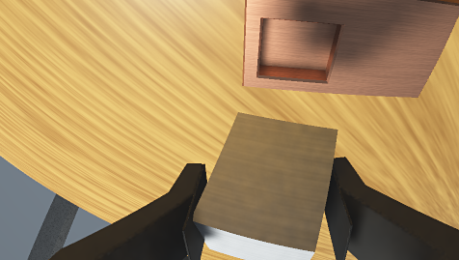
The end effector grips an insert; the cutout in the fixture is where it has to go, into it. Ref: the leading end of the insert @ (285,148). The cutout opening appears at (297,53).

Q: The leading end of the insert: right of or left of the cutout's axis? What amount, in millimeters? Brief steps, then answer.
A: Leading end at (285,148), cutout at (297,53)
Gap along the axis ≈ 44.4 mm
Pushed straight in, it lands at (287,63)
Its miss has a component of 10.2 px left
Scale that way ≈ 2.23 px/mm
Offset = 10.2 / 2.23 = 4.6 mm
=> Left, 4.6 mm
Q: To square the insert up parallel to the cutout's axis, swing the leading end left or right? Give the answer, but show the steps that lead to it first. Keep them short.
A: Leading end at (285,148)
30 mm back along its center line: (261,226)
If it were straight, that would be at (280,229)
The difference has a component of 18.8 px left
At about 3.31 px/mm, that's 18.8 / 3.31 = 5.7 mm
Its back end leans asin(5.7 / 30) = 11° that way, so its leading end points right
=> Left
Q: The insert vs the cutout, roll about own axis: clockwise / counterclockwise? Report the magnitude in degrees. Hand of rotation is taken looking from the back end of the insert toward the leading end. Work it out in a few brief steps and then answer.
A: Across its leading end, its midline runs from (241,139) to (330,156)
Matched to the cutout, that would run from (241,137) to (329,158)
So it's rolled about 6° counterclockwise
=> Counterclockwise, 6 degrees
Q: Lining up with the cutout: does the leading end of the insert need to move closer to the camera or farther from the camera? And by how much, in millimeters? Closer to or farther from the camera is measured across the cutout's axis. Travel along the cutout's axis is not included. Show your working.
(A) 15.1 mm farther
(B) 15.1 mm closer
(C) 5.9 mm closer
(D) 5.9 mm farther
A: Leading end at (285,148), cutout at (297,53)
Gap along the axis ≈ 44.4 mm
Pushed straight in, it lands at (287,63)
Its miss has a component of 9.9 px farther from the camera
Scale that way ≈ 1.67 px/mm
Offset = 9.9 / 1.67 = 5.9 mm
=> C
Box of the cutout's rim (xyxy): [258, 19, 342, 82]
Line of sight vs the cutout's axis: 41 degrees
